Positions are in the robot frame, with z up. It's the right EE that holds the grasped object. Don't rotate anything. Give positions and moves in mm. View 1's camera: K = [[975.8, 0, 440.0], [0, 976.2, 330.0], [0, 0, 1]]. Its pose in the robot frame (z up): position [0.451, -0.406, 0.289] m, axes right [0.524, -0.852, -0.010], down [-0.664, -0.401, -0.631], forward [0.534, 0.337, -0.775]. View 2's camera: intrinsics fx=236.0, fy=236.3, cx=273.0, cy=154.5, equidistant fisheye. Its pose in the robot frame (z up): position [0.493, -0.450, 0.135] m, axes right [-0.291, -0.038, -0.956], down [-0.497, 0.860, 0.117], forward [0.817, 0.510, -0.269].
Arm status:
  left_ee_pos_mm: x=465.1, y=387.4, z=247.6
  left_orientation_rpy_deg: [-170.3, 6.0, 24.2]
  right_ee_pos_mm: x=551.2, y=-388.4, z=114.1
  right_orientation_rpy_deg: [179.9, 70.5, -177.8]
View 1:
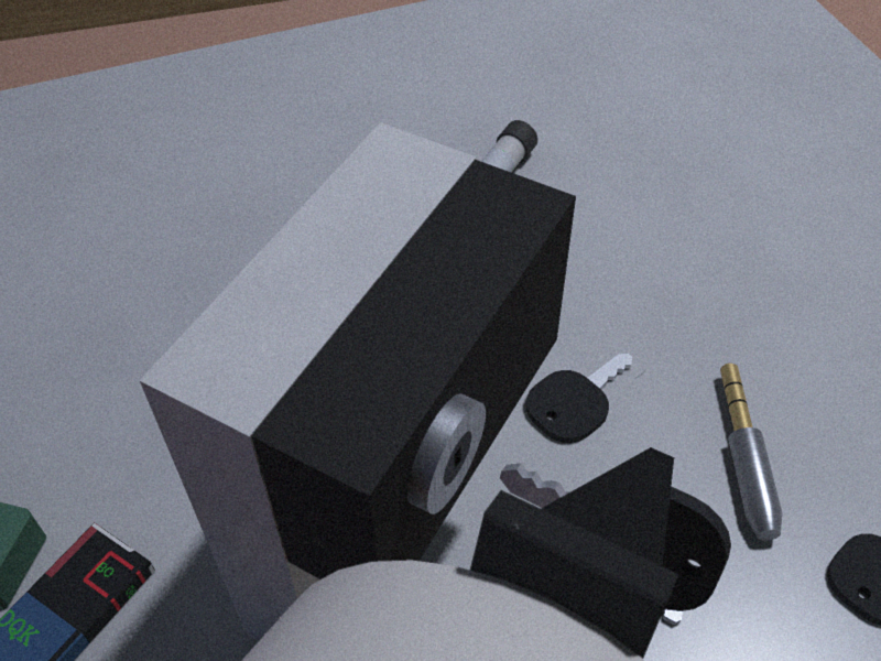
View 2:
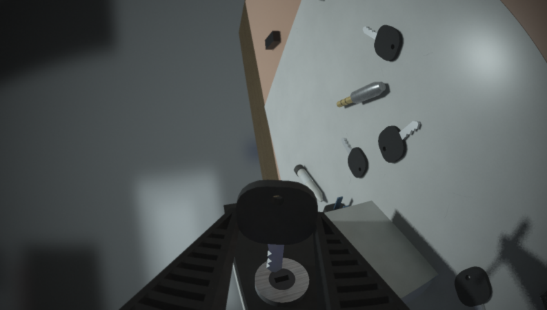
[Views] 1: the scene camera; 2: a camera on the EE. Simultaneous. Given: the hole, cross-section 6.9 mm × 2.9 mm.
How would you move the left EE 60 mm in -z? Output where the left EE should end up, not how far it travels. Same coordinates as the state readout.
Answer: x=465.1, y=387.4, z=187.6
